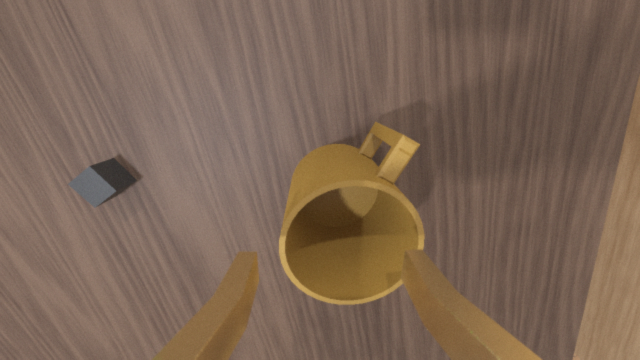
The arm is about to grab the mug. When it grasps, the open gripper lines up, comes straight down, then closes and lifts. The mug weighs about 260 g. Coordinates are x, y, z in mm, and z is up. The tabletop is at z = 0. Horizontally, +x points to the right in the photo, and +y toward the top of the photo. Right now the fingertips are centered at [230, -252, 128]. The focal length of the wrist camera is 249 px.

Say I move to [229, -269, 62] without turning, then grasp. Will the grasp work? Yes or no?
Yes

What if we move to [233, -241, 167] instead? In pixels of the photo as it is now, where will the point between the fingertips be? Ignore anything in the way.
[352, 318]

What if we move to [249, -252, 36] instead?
[345, 190]

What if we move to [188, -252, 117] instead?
[246, 252]
